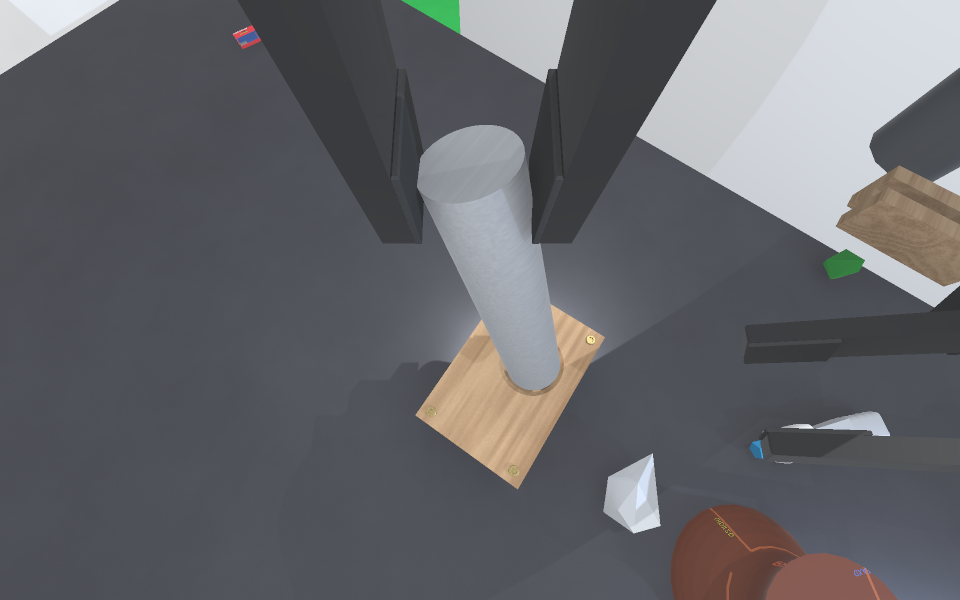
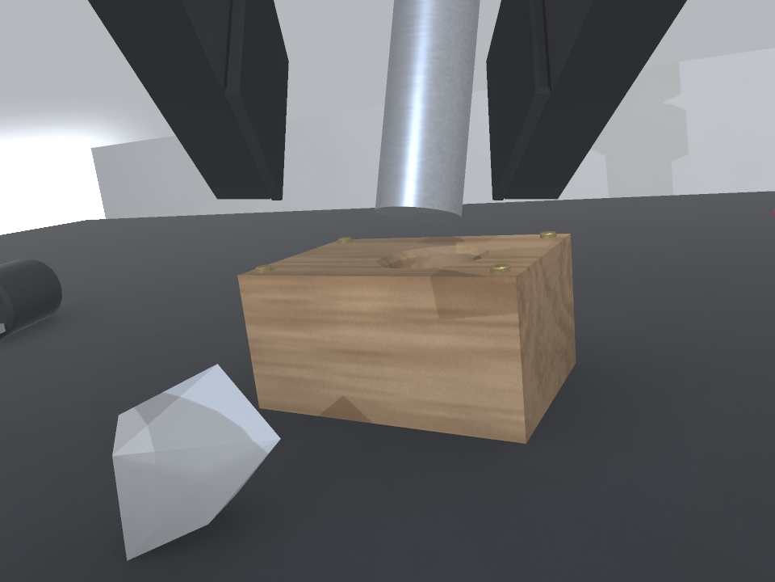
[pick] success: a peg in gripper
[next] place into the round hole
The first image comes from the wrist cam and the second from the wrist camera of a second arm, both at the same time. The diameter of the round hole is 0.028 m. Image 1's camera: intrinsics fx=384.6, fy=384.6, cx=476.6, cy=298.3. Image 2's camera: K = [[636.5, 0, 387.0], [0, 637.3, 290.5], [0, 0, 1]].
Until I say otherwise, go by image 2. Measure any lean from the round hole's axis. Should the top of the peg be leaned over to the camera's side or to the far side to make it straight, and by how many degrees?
To the camera's side, 16 degrees.

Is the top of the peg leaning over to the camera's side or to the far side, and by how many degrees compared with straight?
To the far side, 16 degrees.

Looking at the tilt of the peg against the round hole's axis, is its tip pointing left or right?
Left

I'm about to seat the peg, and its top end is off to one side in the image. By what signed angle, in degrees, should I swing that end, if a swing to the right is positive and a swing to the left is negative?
-10°
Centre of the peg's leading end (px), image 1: [533, 364]
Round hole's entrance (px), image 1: [531, 362]
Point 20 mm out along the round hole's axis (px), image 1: [537, 354]
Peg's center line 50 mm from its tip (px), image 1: [516, 311]
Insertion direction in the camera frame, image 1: [0.00, 0.33, 0.94]
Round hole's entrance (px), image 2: [432, 256]
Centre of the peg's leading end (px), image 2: [418, 214]
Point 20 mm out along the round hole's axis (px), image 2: [426, 186]
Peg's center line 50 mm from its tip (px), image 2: [433, 40]
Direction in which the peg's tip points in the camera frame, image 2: [-0.09, 1.00, -0.03]
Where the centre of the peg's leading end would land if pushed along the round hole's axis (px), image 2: [422, 257]
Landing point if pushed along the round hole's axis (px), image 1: [529, 368]
